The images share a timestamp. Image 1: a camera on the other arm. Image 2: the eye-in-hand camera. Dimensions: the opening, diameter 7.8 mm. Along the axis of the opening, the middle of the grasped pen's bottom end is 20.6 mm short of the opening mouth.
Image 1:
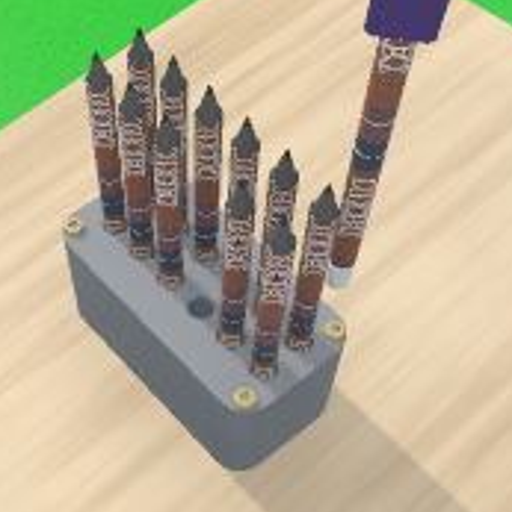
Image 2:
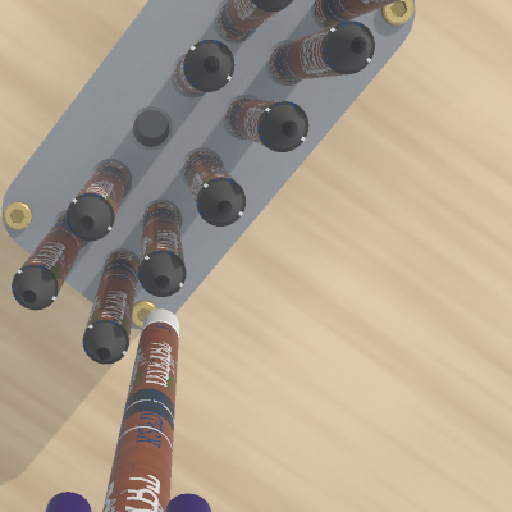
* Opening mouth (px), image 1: (200, 306)
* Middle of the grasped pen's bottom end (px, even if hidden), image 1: (336, 280)
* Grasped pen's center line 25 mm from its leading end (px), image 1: (350, 225)
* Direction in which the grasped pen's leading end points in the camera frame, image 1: [0.02, 0.44, 0.90]
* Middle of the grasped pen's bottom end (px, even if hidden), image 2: (161, 325)
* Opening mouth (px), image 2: (151, 128)
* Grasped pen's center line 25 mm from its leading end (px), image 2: (156, 362)
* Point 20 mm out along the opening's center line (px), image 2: (150, 132)
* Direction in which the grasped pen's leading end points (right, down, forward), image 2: [0.11, -0.24, 0.97]
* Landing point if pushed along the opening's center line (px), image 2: (160, 301)
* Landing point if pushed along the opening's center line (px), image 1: (326, 320)

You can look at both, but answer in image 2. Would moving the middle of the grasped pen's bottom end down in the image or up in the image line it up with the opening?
Up

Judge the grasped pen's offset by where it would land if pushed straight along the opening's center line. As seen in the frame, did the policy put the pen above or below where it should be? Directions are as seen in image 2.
Below

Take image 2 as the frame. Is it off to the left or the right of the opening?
right

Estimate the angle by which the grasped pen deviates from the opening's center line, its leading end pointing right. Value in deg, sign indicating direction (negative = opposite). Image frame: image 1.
0

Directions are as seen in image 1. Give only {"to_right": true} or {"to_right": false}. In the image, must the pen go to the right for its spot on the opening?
{"to_right": false}

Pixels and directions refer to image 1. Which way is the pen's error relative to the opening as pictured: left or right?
Right
